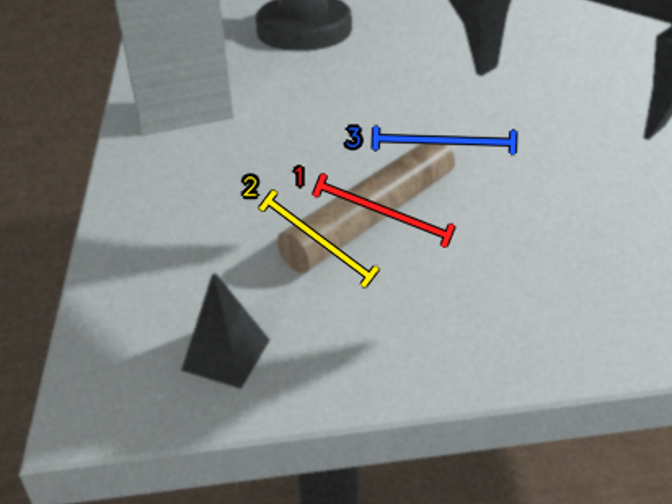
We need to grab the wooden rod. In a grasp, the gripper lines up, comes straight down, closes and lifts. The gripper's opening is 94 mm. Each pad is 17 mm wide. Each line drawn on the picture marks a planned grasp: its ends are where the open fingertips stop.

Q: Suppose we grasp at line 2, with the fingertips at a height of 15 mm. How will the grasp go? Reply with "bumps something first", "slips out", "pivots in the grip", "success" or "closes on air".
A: success
